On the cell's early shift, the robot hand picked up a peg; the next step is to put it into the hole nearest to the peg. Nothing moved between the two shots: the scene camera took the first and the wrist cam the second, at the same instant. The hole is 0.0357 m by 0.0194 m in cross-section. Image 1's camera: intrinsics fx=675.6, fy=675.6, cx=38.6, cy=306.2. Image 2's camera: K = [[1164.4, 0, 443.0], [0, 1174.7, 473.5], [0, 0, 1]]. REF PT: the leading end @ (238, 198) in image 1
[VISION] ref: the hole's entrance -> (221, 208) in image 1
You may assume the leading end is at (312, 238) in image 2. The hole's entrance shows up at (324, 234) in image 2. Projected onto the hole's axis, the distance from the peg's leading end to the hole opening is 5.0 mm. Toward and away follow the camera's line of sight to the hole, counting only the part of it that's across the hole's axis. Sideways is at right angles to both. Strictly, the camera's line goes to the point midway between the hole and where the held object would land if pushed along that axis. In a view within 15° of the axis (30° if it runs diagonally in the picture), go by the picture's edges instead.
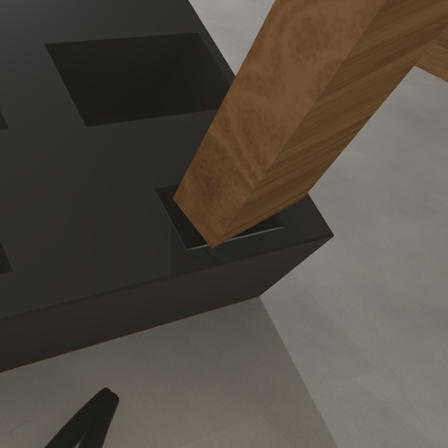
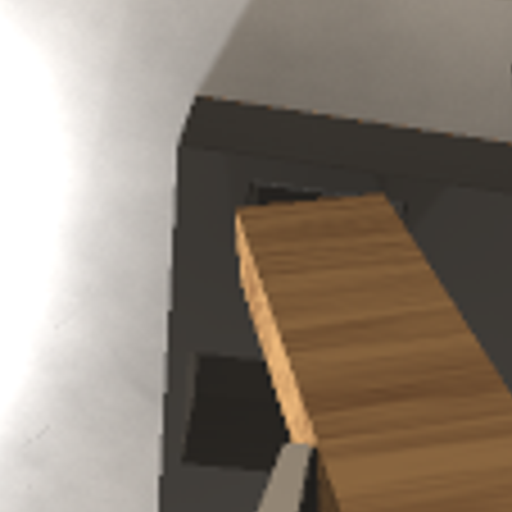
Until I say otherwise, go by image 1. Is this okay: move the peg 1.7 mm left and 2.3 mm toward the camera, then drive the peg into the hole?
Not yet. Swing the peg's back end 6° right and 10° away from the camera, pivoting on its leading end. Roll it 10° clockwise, as seen from its back end. Then make that move, and push it straight in.
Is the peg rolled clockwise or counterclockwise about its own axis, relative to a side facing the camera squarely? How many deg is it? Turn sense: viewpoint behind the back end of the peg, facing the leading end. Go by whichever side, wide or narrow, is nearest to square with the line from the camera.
Clockwise, 23°
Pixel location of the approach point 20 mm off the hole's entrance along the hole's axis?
(259, 166)
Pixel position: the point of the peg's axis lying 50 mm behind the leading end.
(322, 75)
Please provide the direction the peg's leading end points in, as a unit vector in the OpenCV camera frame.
[-0.10, 0.40, 0.91]
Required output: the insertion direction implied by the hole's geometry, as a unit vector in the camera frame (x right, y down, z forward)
[-0.29, 0.44, 0.85]
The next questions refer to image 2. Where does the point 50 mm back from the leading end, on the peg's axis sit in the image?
(357, 336)
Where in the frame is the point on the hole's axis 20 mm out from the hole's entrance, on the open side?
(324, 266)
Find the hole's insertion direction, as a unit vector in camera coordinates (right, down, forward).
[-0.09, -0.53, 0.84]
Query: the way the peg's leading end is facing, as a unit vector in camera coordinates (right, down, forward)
[-0.27, -0.55, 0.79]
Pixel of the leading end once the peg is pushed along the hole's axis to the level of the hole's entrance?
(312, 231)
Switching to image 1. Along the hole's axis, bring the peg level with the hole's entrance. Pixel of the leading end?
(229, 208)
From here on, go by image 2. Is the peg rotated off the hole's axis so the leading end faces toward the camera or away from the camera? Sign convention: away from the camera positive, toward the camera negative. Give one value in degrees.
-2
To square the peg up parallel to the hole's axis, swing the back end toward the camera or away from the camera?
Toward
